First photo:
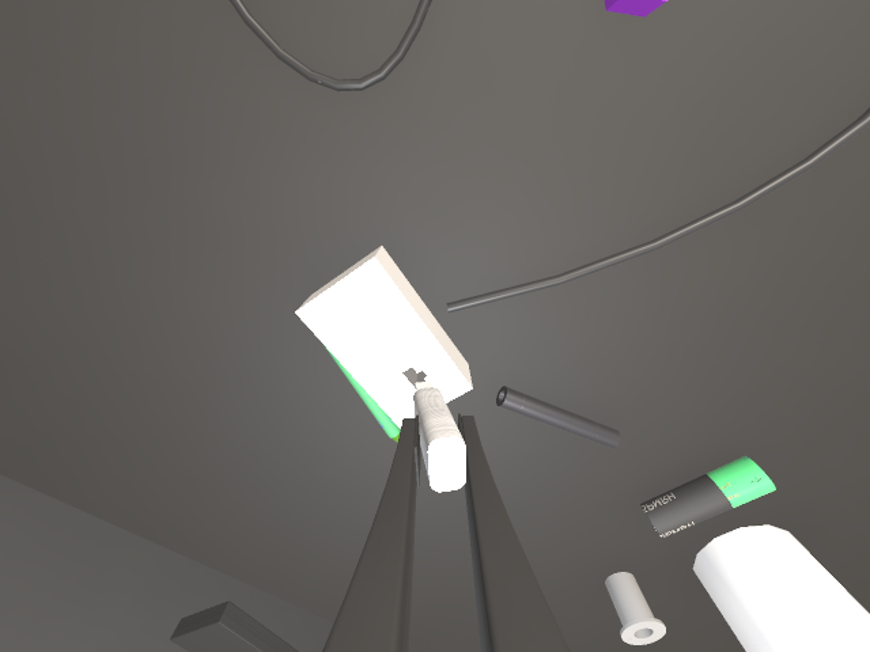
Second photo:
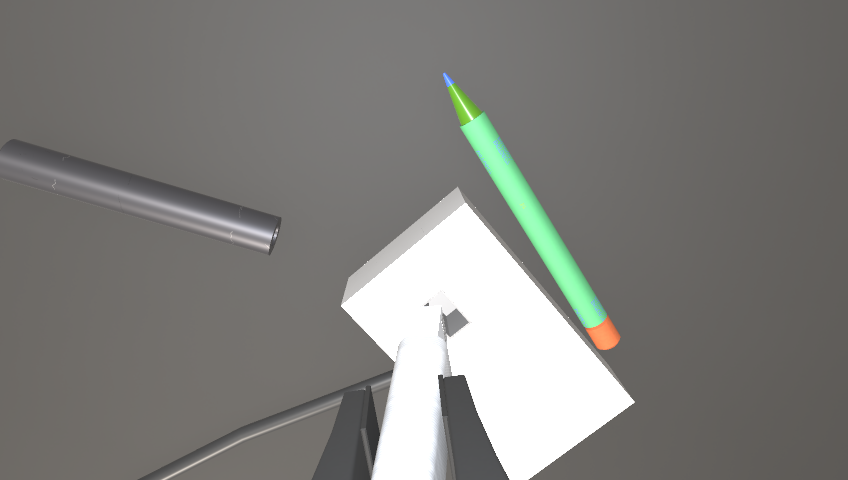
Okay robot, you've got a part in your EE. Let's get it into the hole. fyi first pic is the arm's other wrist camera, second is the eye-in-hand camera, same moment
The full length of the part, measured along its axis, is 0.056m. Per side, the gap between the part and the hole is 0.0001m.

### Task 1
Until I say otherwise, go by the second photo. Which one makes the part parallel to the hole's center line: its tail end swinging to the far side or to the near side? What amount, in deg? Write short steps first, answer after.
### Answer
Tip at [431, 323]
30 mm back along its center line: [419, 411]
If it were straight, that would be at [438, 382]
The difference has a component of 29.3 px to the far side
At about 4.26 px/mm, that's 29.3 / 4.26 = 6.9 mm
Its tail end leans asin(6.9 / 30) = 13° that way, so its tip points to the near side
Answer: Near side, 13°

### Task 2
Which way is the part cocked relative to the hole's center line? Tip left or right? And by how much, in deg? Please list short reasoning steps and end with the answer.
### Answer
Tip at [431, 323]
30 mm back along its center line: [419, 411]
If it were straight, that would be at [438, 382]
The difference has a component of 22.8 px left
At about 4.77 px/mm, that's 22.8 / 4.77 = 4.8 mm
Its tail end leans asin(4.8 / 30) = 9° that way, so its tip points right
Answer: Right, 9°

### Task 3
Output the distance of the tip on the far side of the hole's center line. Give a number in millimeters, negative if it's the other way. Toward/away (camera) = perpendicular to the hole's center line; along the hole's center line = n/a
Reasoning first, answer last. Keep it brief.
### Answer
The second photo: tip at [431, 323], hole at [445, 314]
The first photo: tip at [423, 394], hole at [415, 378]
Let g be the gap along the axis, d the offset away from the second photo's camera, and s the offset to the right in the second photo
s ≈ -4.0 mm
In the second photo it looks 1.7 mm out along the axis: 0.39 g + 0.92 d + 0.03 s = 1.7
In the first photo it looks 6.9 mm out along the axis: 0.55 g - 0.83 d + 0.09 s = 6.9
Solving: g = 9.9 mm, d = -2.2 mm
Answer: -2.2

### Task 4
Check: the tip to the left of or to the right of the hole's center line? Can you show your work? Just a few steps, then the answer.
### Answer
Tip at [431, 323], hole at [445, 314]
Gap along the axis ≈ 9.9 mm
Pushed straight in, it lands at [430, 309]
Its miss has a component of 14.6 px left
Scale that way ≈ 3.68 px/mm
Offset = 14.6 / 3.68 = 4.0 mm
Answer: Left

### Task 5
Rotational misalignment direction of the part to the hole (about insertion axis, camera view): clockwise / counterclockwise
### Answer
clockwise

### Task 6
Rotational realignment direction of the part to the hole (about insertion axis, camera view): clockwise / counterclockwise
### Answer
counterclockwise
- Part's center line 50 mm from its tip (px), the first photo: [443, 454]
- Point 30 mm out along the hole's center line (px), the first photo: [411, 419]
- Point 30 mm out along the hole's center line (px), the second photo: [454, 366]
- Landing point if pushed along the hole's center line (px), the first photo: [423, 381]
